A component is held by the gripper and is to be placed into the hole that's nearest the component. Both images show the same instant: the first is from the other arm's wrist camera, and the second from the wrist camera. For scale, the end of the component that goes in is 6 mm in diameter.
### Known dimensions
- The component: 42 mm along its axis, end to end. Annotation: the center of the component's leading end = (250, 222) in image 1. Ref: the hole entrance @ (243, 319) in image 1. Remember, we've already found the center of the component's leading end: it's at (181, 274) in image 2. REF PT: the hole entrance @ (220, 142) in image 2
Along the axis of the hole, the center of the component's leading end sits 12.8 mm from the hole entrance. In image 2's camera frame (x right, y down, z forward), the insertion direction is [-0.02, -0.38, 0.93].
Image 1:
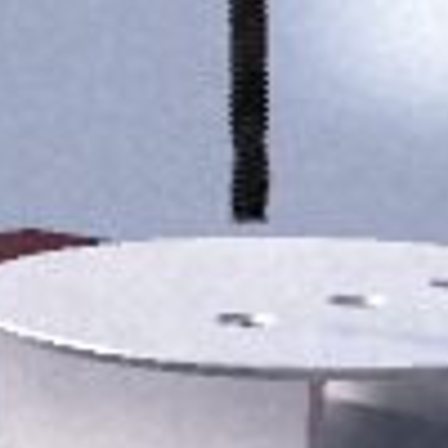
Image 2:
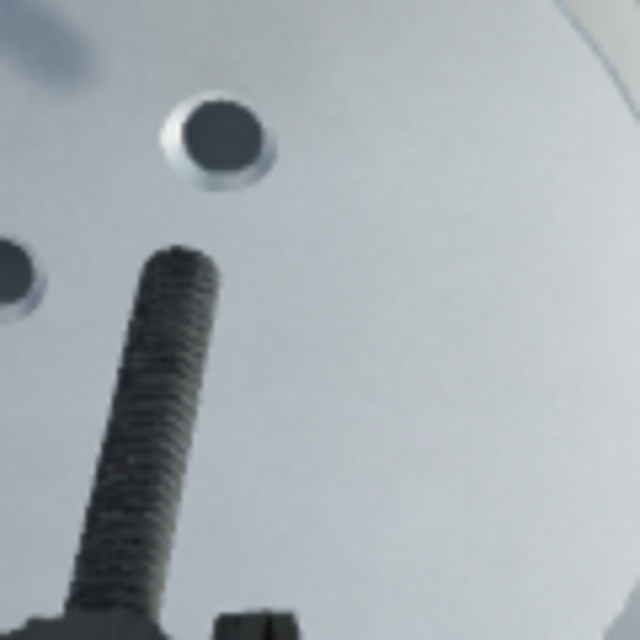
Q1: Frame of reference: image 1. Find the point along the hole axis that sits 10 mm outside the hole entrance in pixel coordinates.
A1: (244, 247)
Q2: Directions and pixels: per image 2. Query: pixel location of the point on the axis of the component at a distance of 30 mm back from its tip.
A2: (114, 600)
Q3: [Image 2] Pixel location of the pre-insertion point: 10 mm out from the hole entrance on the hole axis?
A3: (203, 205)
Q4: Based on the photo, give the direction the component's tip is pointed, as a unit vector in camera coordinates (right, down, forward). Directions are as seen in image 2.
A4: [-0.02, -0.55, 0.84]
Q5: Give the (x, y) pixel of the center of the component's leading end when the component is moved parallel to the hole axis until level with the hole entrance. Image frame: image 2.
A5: (205, 190)
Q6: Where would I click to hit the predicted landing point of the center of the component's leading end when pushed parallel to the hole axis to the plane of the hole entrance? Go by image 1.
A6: (247, 313)
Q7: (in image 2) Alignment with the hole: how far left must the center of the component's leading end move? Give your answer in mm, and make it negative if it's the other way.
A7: -0.1
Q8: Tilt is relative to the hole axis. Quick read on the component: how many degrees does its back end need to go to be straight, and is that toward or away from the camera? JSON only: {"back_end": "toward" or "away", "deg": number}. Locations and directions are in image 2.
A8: {"back_end": "toward", "deg": 11}
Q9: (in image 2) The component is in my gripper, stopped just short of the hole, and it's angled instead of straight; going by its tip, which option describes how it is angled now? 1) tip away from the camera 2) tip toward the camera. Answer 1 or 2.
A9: 2
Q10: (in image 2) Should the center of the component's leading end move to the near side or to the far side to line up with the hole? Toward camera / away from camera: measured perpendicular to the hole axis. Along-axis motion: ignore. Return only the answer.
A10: near side
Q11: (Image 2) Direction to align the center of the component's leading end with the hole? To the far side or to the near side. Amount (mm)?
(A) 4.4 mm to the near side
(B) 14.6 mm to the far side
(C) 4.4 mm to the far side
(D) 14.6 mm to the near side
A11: A
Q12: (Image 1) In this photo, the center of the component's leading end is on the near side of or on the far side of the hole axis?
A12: far side
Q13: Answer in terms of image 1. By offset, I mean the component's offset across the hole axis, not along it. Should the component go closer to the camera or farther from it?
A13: Closer
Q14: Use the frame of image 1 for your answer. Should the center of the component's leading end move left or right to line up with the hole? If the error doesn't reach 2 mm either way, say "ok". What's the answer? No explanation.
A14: ok
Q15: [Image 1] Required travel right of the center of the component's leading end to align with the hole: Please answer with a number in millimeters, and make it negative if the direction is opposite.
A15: -0.6
